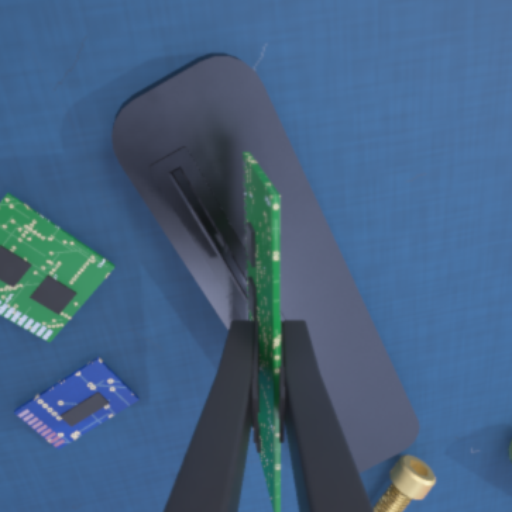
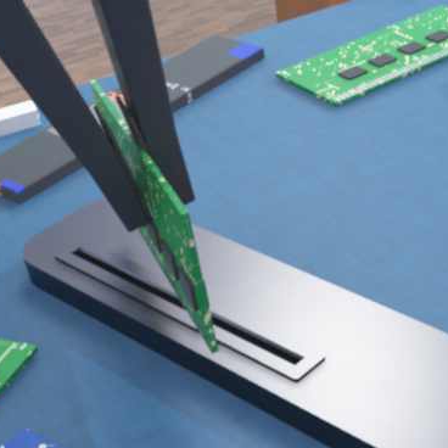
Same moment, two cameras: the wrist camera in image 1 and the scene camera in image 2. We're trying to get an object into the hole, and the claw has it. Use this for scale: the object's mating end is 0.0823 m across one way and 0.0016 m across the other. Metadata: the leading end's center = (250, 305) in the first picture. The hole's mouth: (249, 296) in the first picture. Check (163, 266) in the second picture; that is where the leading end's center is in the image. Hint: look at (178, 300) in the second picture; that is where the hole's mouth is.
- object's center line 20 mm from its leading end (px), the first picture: (263, 342)
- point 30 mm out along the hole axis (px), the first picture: (271, 353)
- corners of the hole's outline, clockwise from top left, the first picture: (173, 177), (181, 173), (308, 387), (302, 390)
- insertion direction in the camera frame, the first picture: [-0.20, -0.49, 0.85]
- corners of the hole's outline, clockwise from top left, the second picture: (76, 253), (82, 249), (298, 356), (291, 361)
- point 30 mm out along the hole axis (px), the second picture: (157, 201)
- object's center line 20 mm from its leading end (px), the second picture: (147, 198)
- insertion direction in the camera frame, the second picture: [0.10, 0.80, 0.59]
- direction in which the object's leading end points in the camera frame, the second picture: [0.13, 0.81, 0.57]
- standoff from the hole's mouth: 10 mm
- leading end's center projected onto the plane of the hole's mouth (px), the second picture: (169, 297)
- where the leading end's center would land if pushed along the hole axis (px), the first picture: (244, 289)
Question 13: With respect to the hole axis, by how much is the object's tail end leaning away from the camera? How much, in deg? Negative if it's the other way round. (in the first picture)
-2
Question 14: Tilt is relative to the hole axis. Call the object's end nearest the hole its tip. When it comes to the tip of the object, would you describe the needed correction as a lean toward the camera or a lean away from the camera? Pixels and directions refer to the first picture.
Toward
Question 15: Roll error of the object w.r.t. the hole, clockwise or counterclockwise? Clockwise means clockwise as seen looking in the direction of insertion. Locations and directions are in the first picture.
clockwise
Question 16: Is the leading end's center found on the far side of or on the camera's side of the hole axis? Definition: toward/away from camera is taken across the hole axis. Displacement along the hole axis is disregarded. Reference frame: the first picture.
camera's side
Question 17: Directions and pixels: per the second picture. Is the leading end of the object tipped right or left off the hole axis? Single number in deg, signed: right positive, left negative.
1
